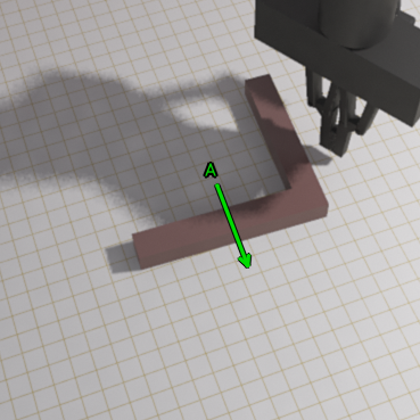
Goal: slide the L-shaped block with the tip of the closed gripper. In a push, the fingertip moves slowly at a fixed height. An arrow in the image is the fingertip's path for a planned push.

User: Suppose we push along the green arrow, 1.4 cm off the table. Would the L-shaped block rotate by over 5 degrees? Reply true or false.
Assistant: true

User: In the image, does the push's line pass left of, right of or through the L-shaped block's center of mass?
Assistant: Left of it

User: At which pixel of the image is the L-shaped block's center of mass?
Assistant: (252, 185)

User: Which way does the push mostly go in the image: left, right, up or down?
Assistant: down
